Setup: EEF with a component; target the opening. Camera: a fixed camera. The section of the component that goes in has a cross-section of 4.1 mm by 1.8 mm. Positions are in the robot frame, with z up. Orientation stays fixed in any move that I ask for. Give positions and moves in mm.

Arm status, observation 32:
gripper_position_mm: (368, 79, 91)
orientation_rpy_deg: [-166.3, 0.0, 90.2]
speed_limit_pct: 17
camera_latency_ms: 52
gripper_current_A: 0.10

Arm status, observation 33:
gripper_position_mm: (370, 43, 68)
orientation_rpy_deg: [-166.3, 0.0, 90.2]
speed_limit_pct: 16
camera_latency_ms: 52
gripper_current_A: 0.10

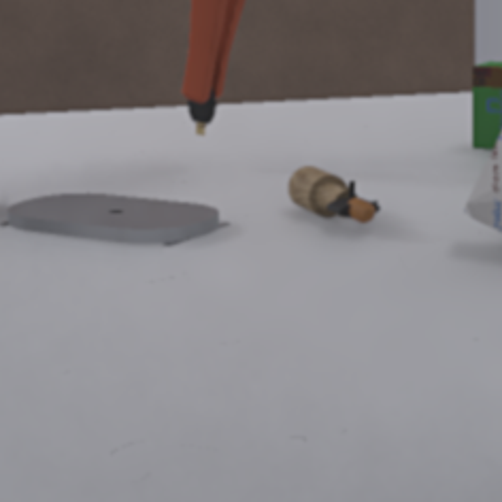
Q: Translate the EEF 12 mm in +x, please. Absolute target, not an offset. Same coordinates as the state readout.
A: (382, 43, 68)

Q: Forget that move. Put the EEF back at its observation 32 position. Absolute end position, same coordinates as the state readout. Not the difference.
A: (368, 79, 91)

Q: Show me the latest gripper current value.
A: 0.10 A
